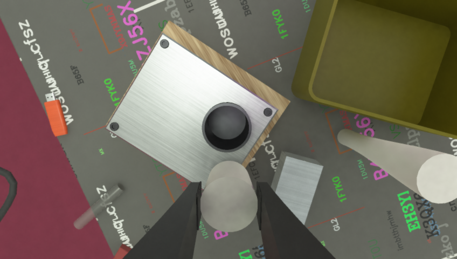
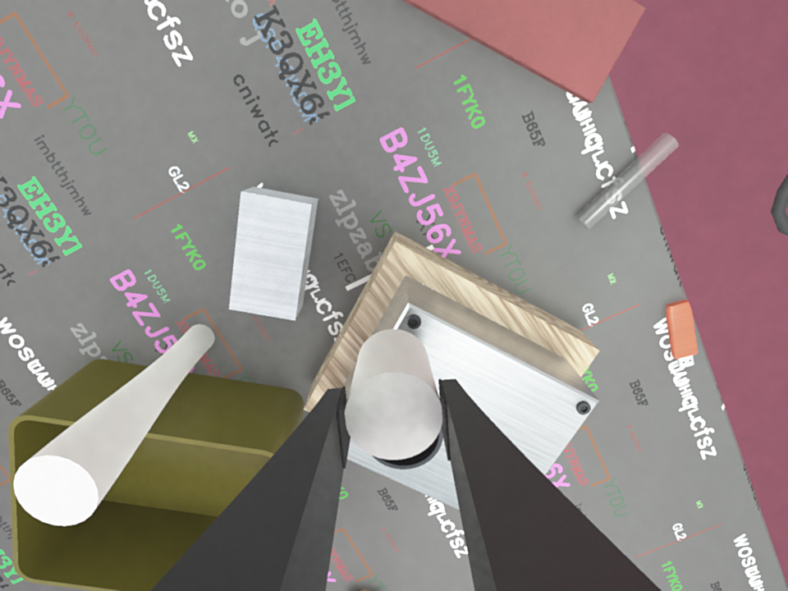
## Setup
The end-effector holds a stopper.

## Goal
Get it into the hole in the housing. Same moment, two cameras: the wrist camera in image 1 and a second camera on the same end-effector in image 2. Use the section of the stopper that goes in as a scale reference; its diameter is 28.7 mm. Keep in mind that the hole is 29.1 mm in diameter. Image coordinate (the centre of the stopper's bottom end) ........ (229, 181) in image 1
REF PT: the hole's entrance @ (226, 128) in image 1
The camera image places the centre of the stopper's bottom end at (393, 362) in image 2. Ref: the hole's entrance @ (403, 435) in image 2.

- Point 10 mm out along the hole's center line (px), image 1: (226, 130)
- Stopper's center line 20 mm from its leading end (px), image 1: (229, 191)
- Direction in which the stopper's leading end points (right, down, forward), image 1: [0.00, -0.14, 0.99]
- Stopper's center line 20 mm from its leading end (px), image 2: (393, 385)
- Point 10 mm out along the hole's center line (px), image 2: (404, 449)
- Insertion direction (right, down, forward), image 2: [-0.01, -0.29, 0.96]
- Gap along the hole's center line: 3.6 mm
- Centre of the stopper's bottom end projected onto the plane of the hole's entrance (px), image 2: (393, 358)
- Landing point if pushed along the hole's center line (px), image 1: (229, 179)

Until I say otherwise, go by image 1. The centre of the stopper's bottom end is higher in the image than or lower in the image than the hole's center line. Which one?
Lower

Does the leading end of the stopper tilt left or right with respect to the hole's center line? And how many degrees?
0.0 degrees

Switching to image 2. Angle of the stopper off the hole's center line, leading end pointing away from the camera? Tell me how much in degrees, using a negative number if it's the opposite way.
0.0

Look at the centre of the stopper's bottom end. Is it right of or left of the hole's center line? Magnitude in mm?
3.3 mm left

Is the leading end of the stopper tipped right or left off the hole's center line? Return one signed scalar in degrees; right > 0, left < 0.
0.0
